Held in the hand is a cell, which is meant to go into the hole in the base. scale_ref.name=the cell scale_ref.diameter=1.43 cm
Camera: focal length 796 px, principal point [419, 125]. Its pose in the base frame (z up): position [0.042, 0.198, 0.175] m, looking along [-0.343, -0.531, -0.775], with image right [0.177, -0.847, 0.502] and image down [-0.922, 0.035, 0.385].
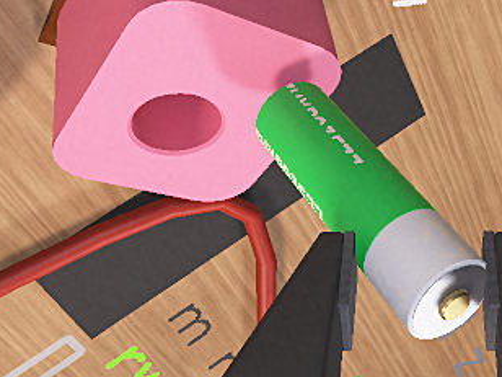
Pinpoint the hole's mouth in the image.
[177, 125]

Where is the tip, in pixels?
[291, 115]

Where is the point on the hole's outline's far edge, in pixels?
[183, 152]

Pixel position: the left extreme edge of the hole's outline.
[131, 132]

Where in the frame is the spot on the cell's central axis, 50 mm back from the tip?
[452, 301]

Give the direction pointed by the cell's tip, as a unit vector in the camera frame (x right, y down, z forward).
[-0.55, -0.52, 0.65]

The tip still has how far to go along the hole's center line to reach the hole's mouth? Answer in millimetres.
5.5 mm

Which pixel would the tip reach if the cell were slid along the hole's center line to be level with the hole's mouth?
[287, 93]

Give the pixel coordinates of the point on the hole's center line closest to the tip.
[179, 149]

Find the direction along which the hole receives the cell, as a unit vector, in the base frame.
[0.44, -0.14, -0.89]

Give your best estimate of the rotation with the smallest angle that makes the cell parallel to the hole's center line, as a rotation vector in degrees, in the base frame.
[-13, -17, -4]

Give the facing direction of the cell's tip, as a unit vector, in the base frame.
[0.16, 0.10, -0.98]

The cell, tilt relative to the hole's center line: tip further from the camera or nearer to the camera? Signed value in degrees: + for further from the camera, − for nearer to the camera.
12.4

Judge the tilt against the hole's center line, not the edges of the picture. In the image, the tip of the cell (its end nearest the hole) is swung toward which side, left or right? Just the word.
left

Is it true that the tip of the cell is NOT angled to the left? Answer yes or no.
no

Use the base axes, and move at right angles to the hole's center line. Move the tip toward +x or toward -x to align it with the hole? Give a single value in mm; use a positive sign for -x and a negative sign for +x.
8.9

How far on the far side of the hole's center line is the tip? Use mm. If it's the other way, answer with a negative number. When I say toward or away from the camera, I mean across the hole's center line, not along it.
-5.0
